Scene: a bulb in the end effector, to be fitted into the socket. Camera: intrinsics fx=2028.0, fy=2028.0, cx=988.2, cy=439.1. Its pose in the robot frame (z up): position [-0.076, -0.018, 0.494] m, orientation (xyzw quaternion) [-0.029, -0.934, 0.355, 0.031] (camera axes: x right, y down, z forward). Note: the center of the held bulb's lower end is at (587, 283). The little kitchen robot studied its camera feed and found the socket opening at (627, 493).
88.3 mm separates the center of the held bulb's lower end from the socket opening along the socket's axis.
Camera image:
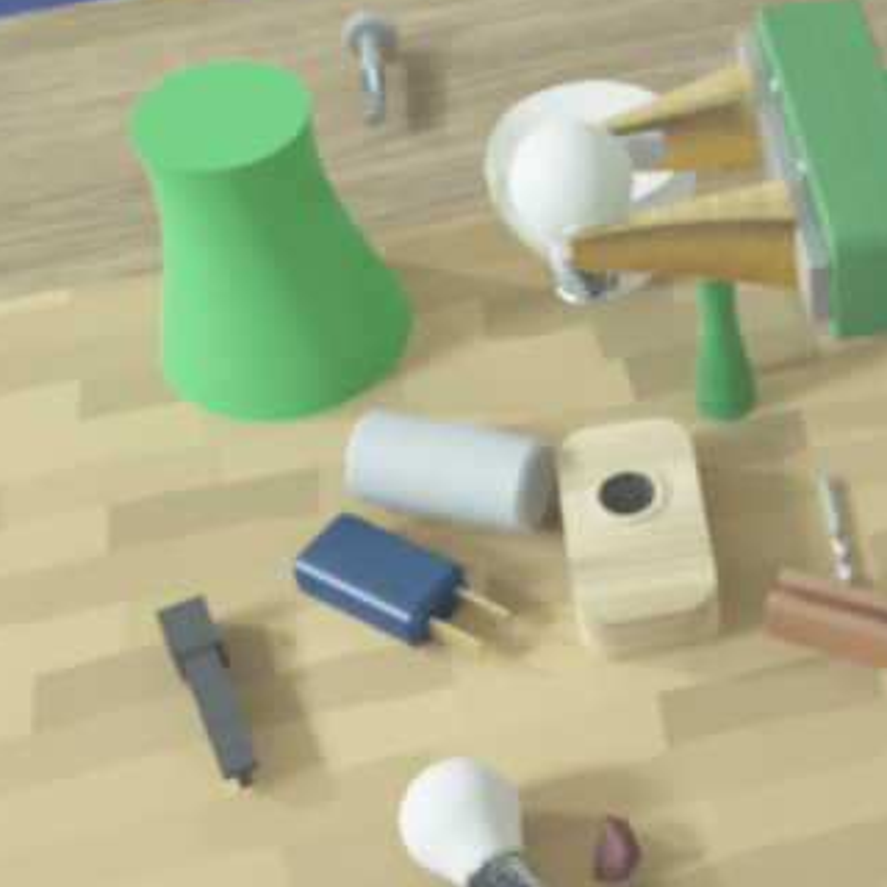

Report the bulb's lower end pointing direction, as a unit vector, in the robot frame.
[0.01, 0.00, -1.00]
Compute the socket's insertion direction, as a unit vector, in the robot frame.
[0.00, 0.00, -1.00]
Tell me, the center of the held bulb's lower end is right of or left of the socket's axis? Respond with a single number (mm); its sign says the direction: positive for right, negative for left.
-2.2
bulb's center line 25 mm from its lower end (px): (577, 213)
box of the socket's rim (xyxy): [597, 471, 656, 515]
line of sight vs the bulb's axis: 46.5°
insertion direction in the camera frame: [-0.04, 0.66, 0.75]
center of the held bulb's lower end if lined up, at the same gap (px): (595, 282)
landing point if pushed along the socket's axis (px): (619, 494)
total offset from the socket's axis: 2.2 mm
